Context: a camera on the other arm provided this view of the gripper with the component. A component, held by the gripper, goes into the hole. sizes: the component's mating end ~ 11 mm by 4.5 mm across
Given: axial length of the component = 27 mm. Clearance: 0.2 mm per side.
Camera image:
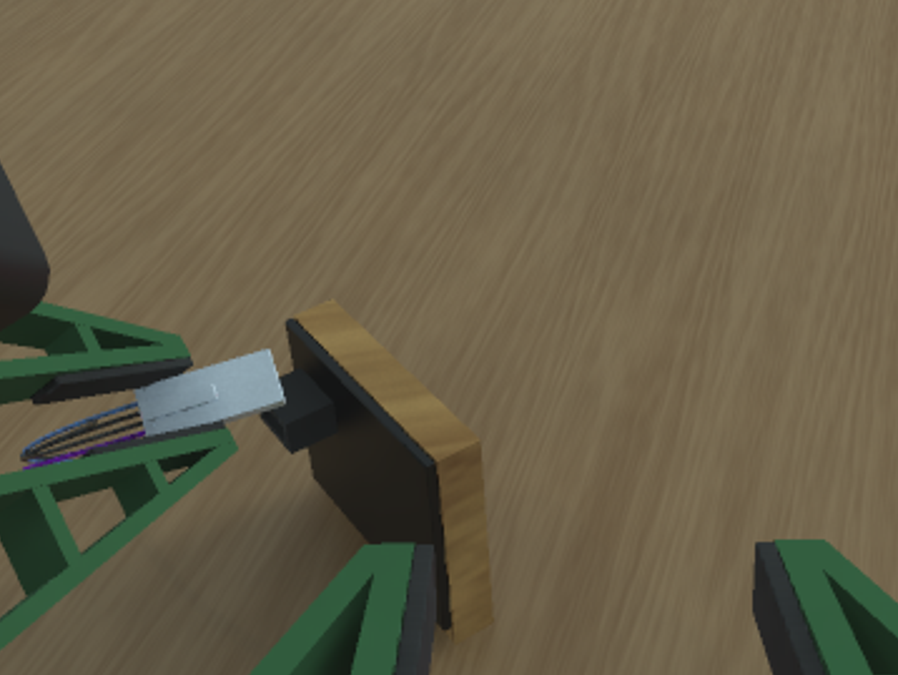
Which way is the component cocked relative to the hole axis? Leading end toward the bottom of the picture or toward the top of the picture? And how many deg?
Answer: 7 deg down
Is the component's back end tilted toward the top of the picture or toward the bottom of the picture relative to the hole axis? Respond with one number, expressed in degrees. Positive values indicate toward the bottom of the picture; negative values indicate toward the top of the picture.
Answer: -7
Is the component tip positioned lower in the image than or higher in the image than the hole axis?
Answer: Higher
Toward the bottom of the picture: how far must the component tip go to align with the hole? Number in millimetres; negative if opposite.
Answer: +8
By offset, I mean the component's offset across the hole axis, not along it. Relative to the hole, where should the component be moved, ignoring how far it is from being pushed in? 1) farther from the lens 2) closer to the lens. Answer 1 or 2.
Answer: 1
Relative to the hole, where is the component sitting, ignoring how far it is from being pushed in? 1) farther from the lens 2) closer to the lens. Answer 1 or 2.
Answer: 2
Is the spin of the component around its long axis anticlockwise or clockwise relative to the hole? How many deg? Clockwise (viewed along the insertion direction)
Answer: 36 deg clockwise
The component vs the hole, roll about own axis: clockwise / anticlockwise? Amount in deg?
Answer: 36 deg clockwise
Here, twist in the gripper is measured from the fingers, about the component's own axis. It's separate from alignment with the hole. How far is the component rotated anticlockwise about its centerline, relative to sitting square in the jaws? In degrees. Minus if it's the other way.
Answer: +1
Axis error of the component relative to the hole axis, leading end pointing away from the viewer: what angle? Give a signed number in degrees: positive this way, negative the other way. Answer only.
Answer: -15
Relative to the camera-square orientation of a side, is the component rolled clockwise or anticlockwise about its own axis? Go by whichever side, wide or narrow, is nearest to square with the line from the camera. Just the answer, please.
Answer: Anticlockwise
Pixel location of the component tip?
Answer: (277, 376)
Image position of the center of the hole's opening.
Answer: (272, 421)
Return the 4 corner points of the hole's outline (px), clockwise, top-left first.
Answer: (259, 399), (282, 426), (286, 443), (262, 416)
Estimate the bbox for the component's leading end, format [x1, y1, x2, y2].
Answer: [269, 348, 286, 404]
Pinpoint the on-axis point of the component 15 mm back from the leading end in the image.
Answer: (203, 399)
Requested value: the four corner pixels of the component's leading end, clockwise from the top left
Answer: (269, 348), (285, 399), (286, 404), (270, 354)
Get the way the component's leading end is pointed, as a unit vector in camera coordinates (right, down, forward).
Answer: [0.94, -0.28, 0.21]
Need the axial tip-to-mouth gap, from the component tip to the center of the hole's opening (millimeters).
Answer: 3
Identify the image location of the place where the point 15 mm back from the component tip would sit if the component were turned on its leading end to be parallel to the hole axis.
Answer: (208, 407)
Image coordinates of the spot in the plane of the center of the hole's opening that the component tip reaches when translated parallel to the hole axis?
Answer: (293, 369)
